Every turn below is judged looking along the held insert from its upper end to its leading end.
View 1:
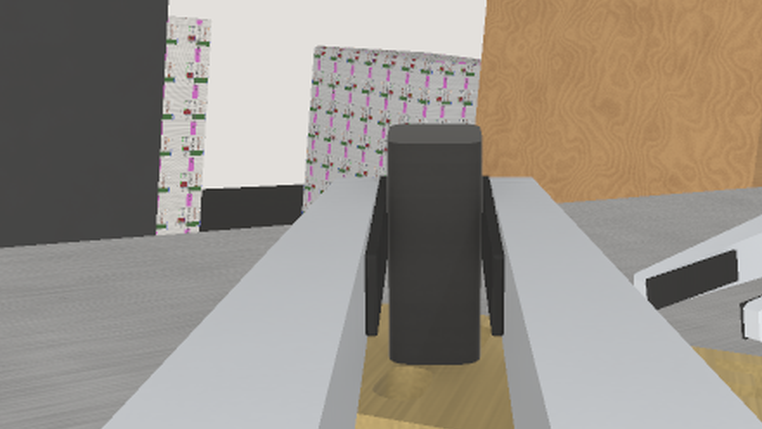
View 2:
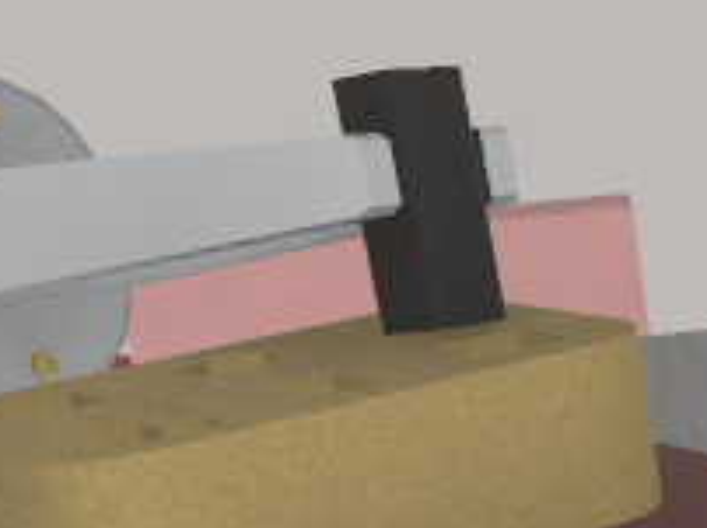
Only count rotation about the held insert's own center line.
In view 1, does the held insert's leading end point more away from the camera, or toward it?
Away
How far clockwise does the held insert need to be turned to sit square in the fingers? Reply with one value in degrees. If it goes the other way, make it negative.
0
